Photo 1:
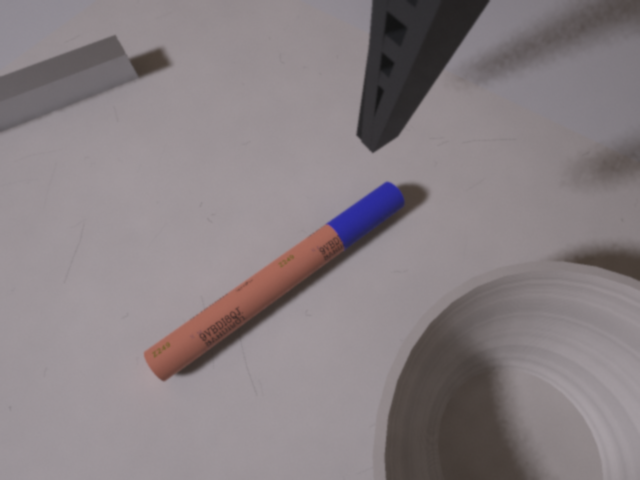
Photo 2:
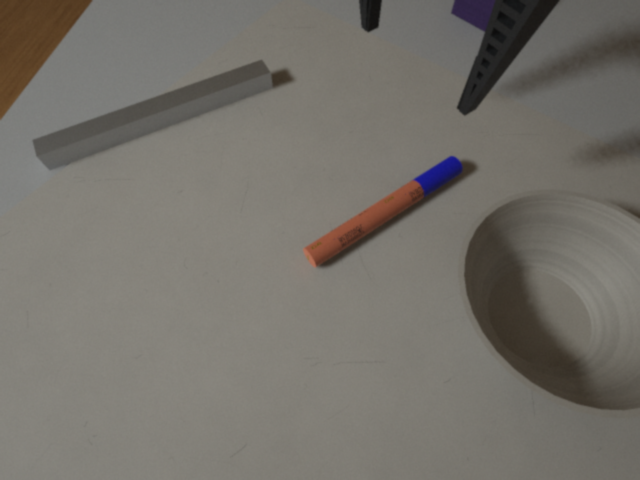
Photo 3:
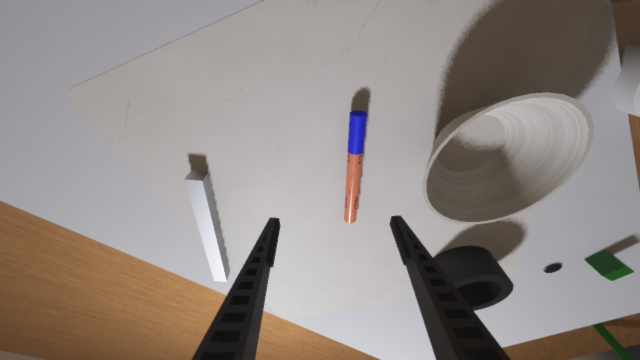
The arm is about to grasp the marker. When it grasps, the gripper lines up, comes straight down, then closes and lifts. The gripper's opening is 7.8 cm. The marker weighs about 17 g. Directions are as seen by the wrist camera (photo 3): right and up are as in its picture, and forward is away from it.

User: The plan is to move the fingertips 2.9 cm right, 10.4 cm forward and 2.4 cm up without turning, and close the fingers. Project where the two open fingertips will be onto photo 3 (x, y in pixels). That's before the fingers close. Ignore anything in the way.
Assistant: (320, 185) and (387, 184)

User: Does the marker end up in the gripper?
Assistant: Yes.
